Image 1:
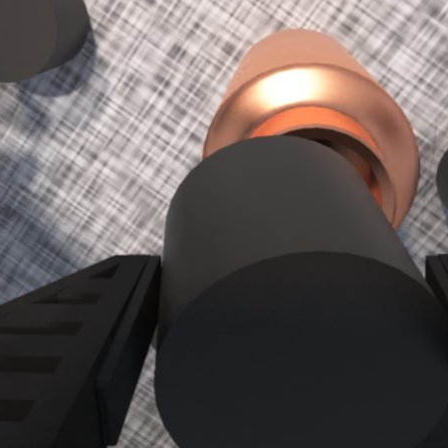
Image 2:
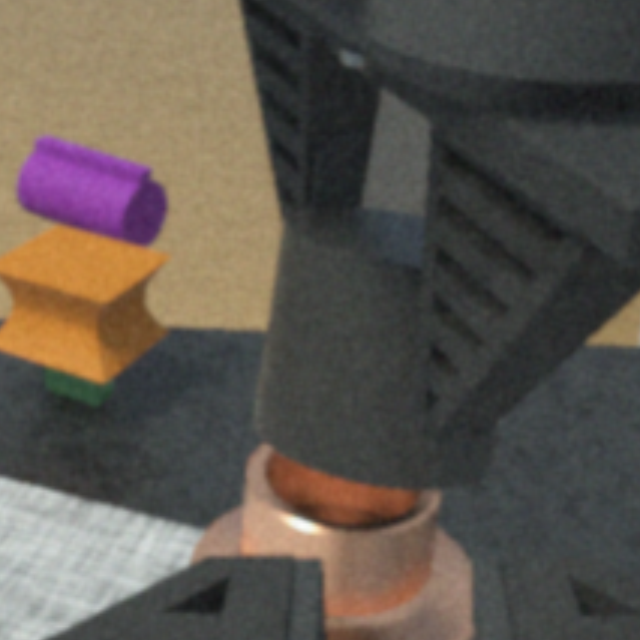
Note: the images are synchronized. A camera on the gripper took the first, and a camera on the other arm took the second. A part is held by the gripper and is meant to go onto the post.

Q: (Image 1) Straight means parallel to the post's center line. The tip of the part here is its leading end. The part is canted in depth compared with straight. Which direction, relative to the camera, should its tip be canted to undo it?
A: Away from the camera
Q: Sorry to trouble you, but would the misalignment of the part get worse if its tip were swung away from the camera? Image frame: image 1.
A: No
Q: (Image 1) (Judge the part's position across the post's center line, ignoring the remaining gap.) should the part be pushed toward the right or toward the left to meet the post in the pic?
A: toward the right
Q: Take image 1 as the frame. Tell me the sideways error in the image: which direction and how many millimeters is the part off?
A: Left, 7.6 mm
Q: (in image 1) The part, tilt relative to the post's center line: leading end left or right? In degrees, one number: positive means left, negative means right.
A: +8
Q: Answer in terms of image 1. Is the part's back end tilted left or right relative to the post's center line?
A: right
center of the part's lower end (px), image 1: [270, 231]
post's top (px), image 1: [313, 203]
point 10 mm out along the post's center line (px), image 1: [317, 226]
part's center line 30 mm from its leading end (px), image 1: [306, 378]
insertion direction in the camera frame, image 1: [0.11, -0.18, 0.98]
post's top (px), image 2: [343, 475]
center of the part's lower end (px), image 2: [372, 440]
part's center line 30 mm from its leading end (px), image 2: [405, 239]
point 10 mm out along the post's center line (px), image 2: [348, 417]
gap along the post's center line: 10.7 mm
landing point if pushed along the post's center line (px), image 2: [366, 503]
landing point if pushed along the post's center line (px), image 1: [271, 206]
